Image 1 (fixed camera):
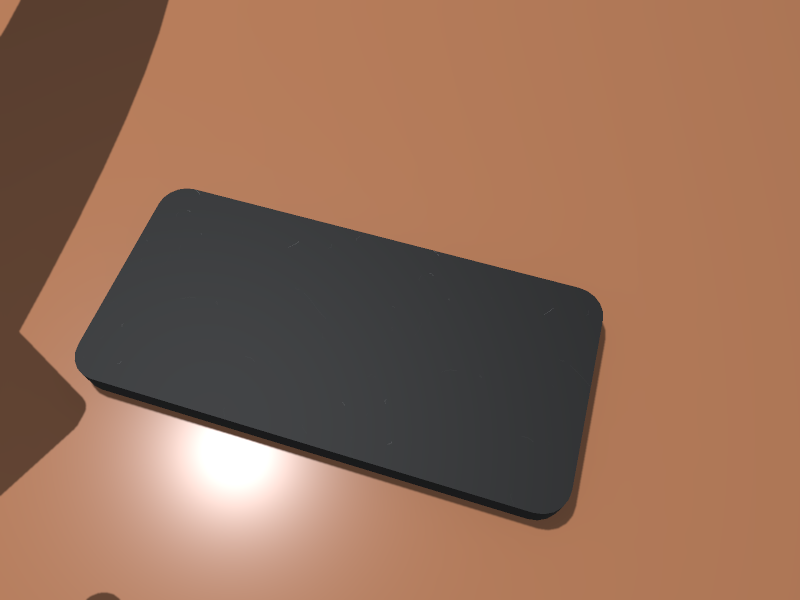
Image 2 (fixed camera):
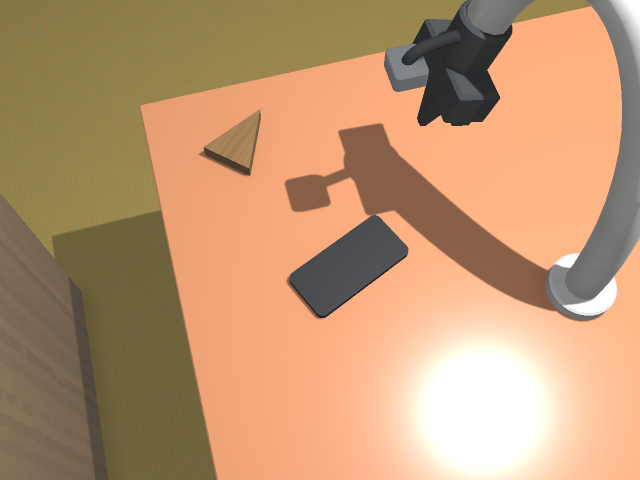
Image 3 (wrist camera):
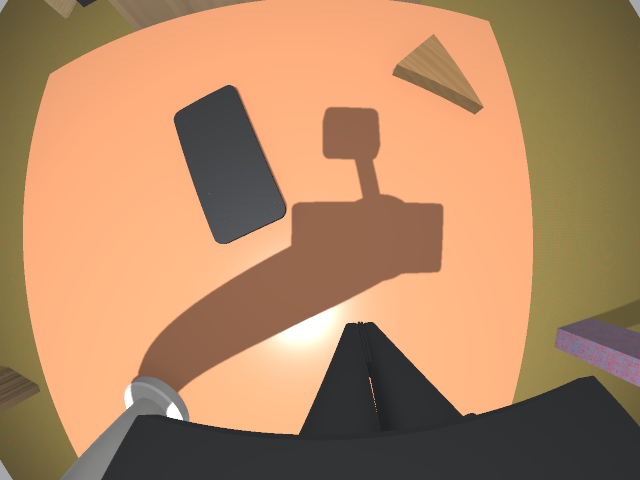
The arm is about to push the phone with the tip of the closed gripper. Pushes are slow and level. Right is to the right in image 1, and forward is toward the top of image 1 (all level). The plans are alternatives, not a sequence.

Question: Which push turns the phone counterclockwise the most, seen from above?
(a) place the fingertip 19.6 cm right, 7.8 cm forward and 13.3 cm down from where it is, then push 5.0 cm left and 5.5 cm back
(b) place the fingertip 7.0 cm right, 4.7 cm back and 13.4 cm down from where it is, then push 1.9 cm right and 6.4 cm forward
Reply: (a)

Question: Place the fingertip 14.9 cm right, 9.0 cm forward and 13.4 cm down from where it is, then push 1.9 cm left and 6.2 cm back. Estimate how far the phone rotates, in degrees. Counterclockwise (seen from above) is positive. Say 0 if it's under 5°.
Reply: 20

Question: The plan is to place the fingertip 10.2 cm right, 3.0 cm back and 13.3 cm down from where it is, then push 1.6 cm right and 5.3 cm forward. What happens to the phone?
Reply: It slides, and turns clockwise by about 25° (seen from above).

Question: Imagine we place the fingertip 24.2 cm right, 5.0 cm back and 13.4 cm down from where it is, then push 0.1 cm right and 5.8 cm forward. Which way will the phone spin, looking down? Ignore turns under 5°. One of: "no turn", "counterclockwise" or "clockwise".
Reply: counterclockwise

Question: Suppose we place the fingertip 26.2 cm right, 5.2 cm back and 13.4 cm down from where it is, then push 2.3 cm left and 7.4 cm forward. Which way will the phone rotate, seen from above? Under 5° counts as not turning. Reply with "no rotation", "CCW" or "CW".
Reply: CCW

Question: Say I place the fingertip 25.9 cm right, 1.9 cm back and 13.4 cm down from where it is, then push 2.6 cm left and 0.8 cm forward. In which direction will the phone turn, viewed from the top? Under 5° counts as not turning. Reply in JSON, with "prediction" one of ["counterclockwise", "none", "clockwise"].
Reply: {"prediction": "none"}

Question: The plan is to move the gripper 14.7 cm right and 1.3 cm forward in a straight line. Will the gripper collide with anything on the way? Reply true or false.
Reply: false

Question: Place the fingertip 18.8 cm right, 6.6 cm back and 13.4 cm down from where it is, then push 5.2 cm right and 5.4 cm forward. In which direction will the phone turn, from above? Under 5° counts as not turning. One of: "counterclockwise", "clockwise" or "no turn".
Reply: counterclockwise

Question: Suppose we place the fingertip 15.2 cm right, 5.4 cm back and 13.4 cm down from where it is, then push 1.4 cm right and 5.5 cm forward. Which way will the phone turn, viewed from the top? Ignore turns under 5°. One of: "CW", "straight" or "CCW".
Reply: straight

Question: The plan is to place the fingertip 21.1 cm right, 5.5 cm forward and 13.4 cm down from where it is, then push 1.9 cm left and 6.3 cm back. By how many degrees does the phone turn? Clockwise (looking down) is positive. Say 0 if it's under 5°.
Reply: 29

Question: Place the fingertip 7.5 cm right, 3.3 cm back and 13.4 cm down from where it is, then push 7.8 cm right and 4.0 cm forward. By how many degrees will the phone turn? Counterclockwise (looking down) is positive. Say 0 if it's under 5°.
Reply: -22

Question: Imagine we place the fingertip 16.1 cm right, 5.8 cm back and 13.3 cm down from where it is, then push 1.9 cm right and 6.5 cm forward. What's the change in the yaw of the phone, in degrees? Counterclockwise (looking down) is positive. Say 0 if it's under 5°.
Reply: 21
